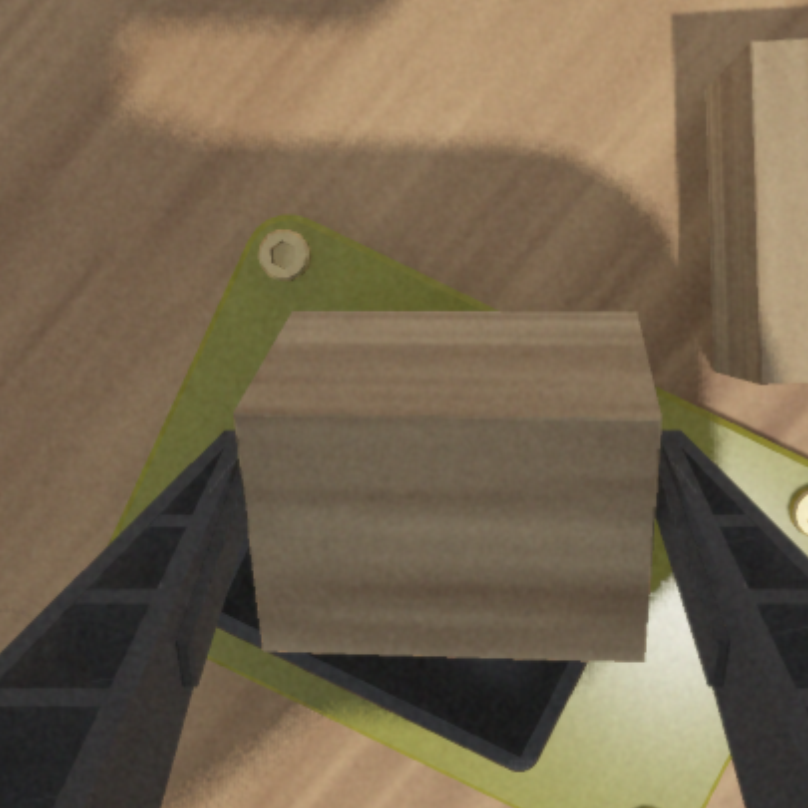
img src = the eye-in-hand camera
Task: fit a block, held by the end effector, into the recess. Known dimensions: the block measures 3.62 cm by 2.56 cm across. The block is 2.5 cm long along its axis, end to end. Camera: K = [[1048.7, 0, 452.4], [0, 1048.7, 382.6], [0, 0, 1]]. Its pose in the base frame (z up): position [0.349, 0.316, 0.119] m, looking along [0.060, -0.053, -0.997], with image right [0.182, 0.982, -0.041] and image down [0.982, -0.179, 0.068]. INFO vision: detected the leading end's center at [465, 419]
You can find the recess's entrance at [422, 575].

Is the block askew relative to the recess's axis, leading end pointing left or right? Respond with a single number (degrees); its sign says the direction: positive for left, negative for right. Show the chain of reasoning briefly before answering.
Leading end at [465, 419]
20 mm back along its center line: [451, 516]
If it were straight, that would be at [458, 441]
The difference has a component of 7.4 px left
At about 10.82 px/mm, that's 7.4 / 10.82 = 0.7 mm
Its back end leans asin(0.7 / 20) = 2° that way, so its leading end points right
Answer: -2
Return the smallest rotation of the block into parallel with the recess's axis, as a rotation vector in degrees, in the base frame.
[-6, -20, 0]
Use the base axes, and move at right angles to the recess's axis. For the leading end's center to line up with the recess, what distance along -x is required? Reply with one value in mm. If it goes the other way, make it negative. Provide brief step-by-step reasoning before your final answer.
Move right ≈ -5.2 mm, along [0.18, 0.98, 0.00]
Move toward the bottom of the picture ≈ 19.3 mm, along [0.98, -0.18, 0.00]
x: -5.2 × 0.18 + 19.3 × 0.98 = 18.0 mm
Answer: -18.0
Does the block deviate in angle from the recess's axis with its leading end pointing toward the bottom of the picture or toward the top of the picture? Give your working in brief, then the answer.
Leading end at [465, 419]
20 mm back along its center line: [451, 516]
If it were straight, that would be at [458, 441]
The difference has a component of 77.6 px toward the bottom of the picture
At about 10.74 px/mm, that's 77.6 / 10.74 = 7.2 mm
Its back end leans asin(7.2 / 20) = 21° that way, so its leading end points toward the top of the picture
Answer: Up
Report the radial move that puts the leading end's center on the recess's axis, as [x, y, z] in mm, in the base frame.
[18.0, -8.6, 0.0]
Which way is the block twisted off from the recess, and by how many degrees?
Counterclockwise, 26°
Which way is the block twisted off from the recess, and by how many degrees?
Counterclockwise, 26°
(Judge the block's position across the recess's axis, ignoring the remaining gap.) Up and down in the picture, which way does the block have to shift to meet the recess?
Down
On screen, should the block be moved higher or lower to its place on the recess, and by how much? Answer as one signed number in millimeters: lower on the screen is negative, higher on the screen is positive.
-19.3 mm
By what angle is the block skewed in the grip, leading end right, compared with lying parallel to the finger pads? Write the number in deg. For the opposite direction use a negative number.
4
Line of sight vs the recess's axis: 15°
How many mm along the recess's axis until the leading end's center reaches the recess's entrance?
Hard to tell from nearly end-on: roughly 2 to 16 mm. A side view would settle it.
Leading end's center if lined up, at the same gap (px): [418, 590]
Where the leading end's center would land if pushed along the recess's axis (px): [466, 413]
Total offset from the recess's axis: 20.0 mm
